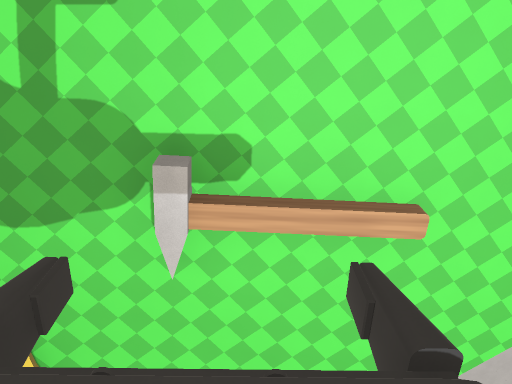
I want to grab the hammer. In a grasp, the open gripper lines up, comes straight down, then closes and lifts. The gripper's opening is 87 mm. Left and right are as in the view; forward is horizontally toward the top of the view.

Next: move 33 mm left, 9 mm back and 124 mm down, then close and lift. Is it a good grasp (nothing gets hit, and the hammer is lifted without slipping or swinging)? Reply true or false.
true

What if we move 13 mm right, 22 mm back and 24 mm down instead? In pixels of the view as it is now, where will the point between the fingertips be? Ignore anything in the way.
(251, 287)

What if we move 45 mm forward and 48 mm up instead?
(175, 215)

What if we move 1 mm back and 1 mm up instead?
(211, 281)

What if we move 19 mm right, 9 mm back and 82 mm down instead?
(262, 198)

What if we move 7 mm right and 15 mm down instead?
(234, 251)

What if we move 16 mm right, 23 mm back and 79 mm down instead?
(256, 225)

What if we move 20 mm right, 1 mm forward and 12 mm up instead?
(276, 297)

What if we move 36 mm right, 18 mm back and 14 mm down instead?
(314, 294)
